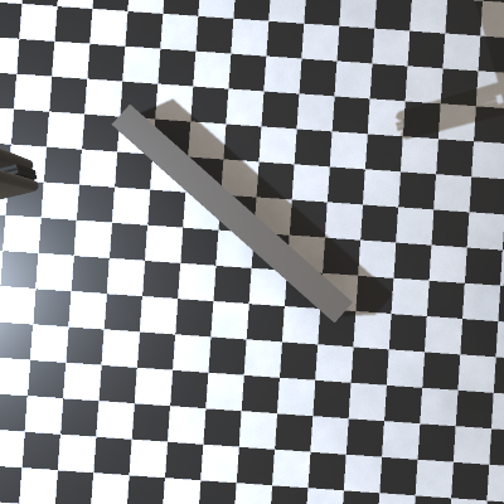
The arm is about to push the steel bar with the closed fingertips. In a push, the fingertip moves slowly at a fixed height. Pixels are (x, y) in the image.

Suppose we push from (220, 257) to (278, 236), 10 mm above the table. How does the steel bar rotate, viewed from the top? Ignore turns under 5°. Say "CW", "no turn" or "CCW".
CCW
